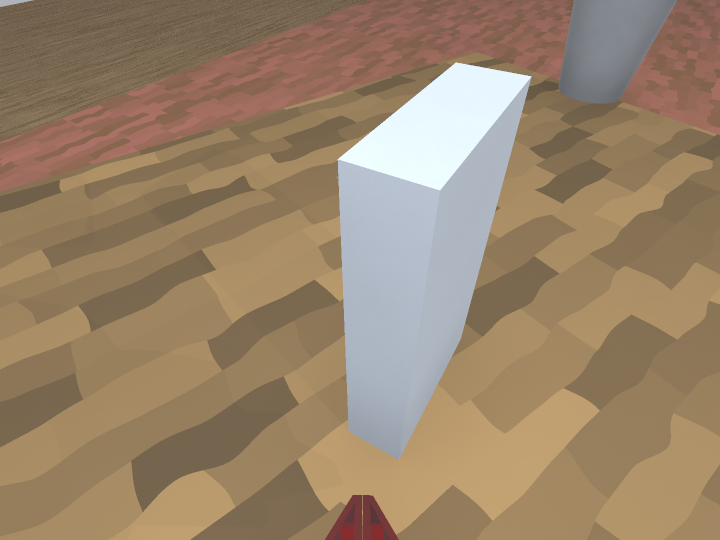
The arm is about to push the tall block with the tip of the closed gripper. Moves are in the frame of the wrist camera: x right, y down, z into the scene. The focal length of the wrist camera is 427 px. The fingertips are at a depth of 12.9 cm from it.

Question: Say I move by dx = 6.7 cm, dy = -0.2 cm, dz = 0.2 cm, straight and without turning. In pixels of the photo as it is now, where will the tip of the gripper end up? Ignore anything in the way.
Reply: [582, 492]

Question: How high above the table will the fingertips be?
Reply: 1.0 cm

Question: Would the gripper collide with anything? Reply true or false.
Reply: false

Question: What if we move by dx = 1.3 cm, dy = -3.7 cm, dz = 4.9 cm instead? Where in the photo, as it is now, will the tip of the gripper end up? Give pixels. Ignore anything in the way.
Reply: [393, 350]
